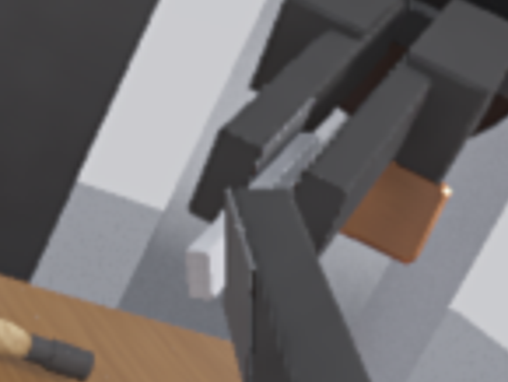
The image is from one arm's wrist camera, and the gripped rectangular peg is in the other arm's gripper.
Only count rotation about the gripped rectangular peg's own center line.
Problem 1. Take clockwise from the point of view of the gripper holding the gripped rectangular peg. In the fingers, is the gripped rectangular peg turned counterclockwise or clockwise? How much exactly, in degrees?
26° clockwise

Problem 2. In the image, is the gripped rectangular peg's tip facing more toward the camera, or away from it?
toward

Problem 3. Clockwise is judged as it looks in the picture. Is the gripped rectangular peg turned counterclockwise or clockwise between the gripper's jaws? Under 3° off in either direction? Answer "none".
counterclockwise

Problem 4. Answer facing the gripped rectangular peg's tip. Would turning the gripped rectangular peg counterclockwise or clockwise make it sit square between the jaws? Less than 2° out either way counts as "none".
clockwise
